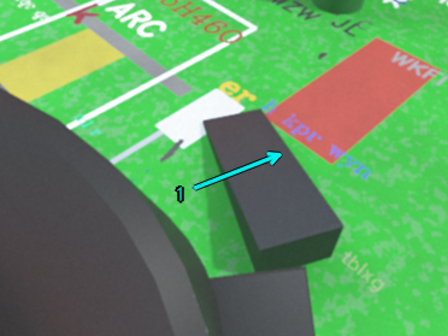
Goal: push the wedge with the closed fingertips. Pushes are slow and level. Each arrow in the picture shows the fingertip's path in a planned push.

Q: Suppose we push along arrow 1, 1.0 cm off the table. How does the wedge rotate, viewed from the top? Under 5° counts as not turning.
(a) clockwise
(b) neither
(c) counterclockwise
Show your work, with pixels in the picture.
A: The push goes from (195, 187) to (279, 154).
In the picture, it goes mostly right.
The center of mass is at (269, 192).
The push's line passes above the center of mass.
Pushing right, above the center of mass, turns it clockwise.
Answer: a
